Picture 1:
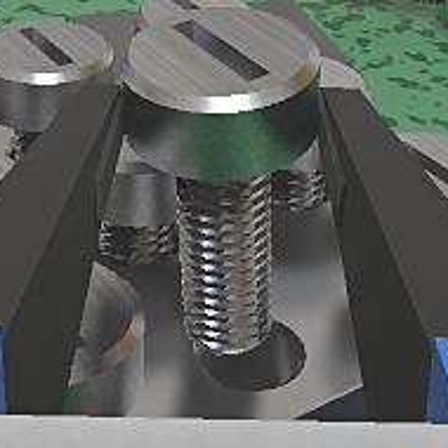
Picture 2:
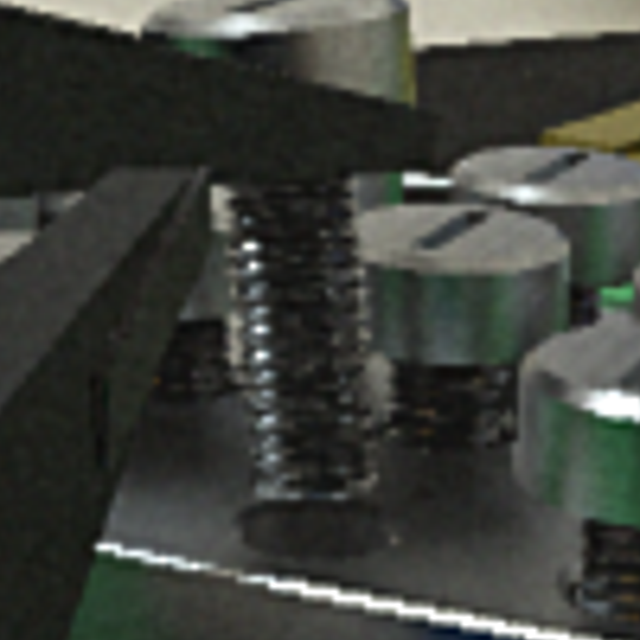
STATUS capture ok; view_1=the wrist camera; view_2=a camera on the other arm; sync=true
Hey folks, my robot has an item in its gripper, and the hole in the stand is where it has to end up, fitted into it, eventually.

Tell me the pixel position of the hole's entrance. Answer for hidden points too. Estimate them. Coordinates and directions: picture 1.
x=249, y=351

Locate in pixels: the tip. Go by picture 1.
x=228, y=325

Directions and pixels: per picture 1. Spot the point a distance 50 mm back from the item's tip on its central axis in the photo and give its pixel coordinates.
x=220, y=90

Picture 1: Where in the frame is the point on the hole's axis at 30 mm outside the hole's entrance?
x=262, y=213

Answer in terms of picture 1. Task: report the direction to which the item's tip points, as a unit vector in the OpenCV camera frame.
[0.03, 0.82, 0.57]

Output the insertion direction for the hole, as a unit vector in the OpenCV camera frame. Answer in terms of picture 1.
[-0.06, 0.86, 0.51]

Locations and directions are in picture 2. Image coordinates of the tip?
x=315, y=482

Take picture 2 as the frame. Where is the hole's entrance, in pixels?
x=316, y=526

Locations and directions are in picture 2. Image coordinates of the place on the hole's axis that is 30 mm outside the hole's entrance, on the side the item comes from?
x=321, y=279

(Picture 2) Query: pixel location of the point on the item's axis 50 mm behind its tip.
x=279, y=63

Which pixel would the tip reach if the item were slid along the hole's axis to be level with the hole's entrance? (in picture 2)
x=314, y=511

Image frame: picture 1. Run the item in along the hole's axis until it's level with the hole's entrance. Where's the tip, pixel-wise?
x=226, y=341

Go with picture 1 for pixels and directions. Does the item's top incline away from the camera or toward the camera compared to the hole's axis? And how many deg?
toward, 4°

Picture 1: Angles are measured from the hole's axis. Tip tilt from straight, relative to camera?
4° away from the camera.

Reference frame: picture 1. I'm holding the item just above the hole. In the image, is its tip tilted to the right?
Yes

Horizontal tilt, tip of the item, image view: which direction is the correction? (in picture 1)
Left

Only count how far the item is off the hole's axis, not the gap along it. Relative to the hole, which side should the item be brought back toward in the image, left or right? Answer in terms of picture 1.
Right

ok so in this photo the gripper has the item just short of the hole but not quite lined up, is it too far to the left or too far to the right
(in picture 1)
too far to the left

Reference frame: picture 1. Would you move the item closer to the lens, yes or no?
Yes

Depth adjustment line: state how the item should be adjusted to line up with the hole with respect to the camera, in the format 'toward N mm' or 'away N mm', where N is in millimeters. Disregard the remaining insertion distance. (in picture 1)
toward 2 mm
